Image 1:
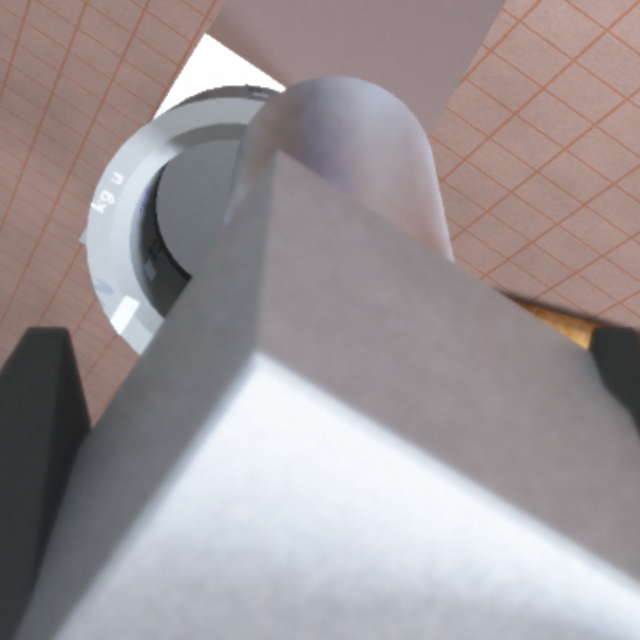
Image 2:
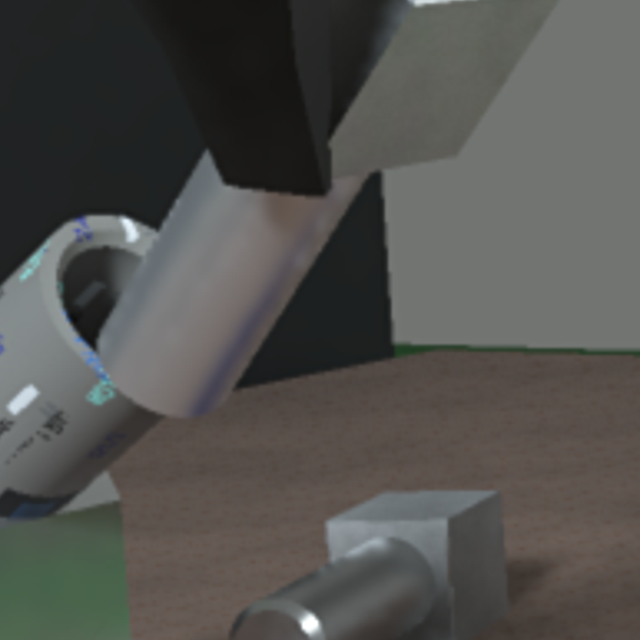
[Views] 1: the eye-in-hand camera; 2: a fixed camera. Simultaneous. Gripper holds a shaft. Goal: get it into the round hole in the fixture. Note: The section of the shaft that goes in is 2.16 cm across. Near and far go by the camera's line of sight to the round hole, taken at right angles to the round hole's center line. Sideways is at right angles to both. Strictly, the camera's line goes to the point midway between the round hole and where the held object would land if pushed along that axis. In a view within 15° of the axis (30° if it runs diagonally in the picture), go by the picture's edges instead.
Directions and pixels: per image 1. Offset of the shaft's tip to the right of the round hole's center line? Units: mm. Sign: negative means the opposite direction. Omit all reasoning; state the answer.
11.4
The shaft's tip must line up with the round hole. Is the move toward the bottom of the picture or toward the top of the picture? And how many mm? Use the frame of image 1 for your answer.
down, 8.7 mm
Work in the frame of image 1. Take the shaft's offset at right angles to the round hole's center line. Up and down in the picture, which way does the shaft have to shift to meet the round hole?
Down
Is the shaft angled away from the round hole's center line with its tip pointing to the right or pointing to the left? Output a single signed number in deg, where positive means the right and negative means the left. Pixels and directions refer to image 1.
1
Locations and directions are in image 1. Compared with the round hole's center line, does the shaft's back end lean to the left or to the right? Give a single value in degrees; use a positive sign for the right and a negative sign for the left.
-1
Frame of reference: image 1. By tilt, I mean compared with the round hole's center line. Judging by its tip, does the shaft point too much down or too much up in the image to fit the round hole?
up
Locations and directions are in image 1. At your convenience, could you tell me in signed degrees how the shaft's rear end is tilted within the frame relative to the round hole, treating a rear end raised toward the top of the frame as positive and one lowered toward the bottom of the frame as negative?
-12°
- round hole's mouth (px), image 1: [232, 247]
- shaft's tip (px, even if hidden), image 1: [334, 170]
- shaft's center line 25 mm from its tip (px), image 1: [334, 249]
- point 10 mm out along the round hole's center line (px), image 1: [228, 260]
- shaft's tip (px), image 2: [160, 370]
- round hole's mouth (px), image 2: [134, 303]
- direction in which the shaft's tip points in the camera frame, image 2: [-0.52, 0.69, 0.51]
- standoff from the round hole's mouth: 3.7 mm
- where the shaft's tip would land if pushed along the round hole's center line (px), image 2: [147, 382]
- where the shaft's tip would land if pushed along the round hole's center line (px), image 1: [333, 167]
